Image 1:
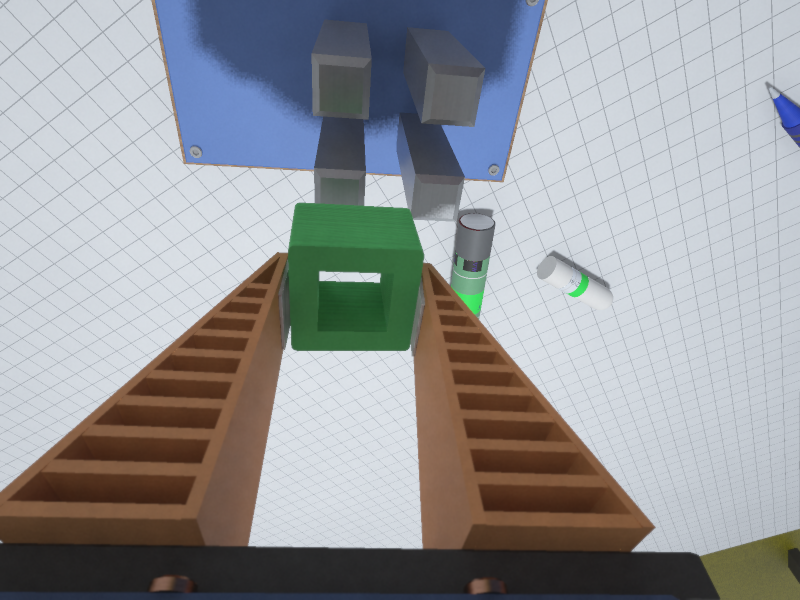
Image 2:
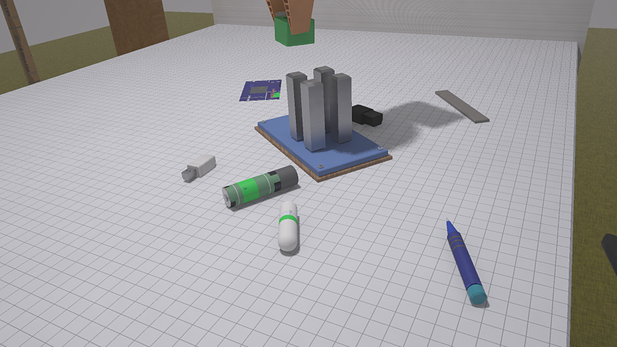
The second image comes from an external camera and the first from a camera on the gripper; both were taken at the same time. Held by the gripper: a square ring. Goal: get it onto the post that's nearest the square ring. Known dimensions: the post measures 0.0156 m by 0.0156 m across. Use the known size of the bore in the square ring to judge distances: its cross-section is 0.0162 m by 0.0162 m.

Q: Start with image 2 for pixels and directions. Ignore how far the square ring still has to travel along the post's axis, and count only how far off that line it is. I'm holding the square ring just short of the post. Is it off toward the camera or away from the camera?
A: It's off toward the camera.

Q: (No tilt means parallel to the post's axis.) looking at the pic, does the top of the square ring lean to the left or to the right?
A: right

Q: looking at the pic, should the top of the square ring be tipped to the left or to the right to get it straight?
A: left

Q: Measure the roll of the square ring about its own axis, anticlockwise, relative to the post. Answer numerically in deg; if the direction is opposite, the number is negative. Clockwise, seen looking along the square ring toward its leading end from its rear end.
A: -1
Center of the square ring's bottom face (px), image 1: [351, 255]
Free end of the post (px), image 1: [339, 196]
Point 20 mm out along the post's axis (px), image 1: [337, 228]
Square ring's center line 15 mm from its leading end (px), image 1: [353, 287]
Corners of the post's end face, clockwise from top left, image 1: [320, 177], [359, 179], [357, 214], [320, 212]
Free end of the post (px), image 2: [296, 73]
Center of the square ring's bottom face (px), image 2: [294, 41]
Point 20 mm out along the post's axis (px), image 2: [294, 53]
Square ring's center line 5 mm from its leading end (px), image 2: [294, 36]
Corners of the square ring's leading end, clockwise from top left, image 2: [274, 40], [301, 37], [314, 43], [287, 47]
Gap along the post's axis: 31 mm
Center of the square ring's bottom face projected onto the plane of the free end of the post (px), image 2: [296, 74]
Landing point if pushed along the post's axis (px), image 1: [351, 201]

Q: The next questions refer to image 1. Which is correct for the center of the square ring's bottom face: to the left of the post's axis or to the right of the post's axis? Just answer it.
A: Right
